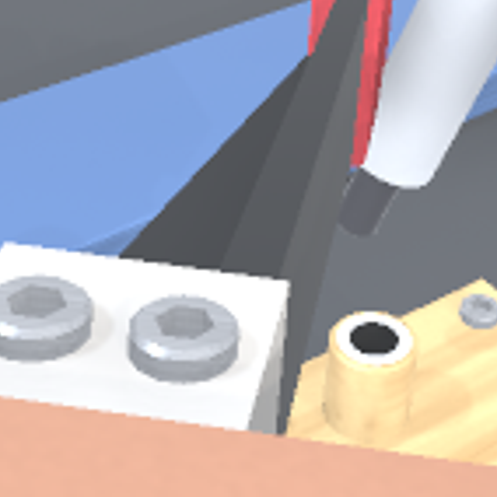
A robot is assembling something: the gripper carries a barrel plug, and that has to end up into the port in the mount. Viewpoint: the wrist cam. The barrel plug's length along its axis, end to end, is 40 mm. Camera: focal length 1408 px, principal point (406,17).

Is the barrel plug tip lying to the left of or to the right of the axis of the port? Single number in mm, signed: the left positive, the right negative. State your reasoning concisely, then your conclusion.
Leading end at (352,225), port at (374,338)
Gap along the axis ≈ 9.3 mm
Pushed straight in, it lands at (346,286)
Its miss has a component of 33.1 px to the left
Scale that way ≈ 8.39 px/mm
Offset = 33.1 / 8.39 = 3.9 mm
Answer: +3.9
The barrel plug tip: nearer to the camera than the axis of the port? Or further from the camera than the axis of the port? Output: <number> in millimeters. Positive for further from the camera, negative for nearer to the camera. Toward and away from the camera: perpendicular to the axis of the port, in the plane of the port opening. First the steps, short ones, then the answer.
Leading end at (352,225), port at (374,338)
Gap along the axis ≈ 9.3 mm
Pushed straight in, it lands at (346,286)
Its miss has a component of 48.9 px further from the camera
Scale that way ≈ 5.52 px/mm
Offset = 48.9 / 5.52 = 8.9 mm
Answer: +8.9
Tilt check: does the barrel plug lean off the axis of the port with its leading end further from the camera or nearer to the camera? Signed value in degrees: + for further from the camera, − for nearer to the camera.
0
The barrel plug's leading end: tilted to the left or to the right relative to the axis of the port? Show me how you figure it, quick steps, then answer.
Leading end at (352,225)
30 mm back along its center line: (460,25)
If it were straight, that would be at (374,3)
The difference has a component of 88.1 px to the right
At about 9.16 px/mm, that's 88.1 / 9.16 = 9.6 mm
Its tail end leans asin(9.6 / 30) = 19° that way, so its leading end points to the left
Answer: left
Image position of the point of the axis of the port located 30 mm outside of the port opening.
(398,122)
